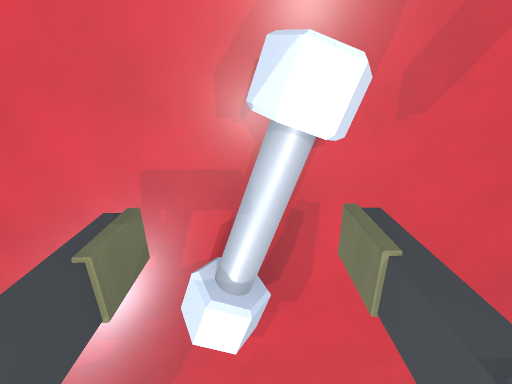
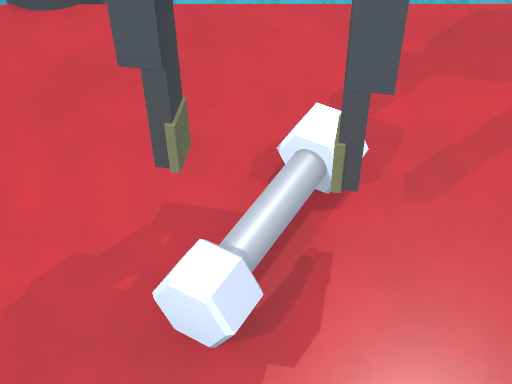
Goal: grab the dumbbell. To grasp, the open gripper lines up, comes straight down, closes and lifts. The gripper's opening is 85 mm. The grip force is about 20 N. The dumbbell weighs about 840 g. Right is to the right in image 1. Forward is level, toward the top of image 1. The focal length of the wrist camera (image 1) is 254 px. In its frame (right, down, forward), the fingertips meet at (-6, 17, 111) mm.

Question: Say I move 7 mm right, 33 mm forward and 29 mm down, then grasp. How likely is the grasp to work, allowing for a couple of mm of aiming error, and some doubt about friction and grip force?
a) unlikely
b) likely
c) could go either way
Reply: a

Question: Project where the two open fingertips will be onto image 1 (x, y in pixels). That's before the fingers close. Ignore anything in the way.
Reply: (172, 145) and (343, 142)

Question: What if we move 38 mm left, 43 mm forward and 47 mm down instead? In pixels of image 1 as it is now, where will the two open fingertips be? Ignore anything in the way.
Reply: (96, 121) and (252, 118)

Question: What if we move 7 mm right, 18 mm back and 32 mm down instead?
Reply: (185, 232) and (331, 229)

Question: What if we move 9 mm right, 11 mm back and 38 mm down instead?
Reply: (189, 217) and (332, 214)

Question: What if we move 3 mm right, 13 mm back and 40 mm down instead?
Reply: (181, 218) and (321, 215)
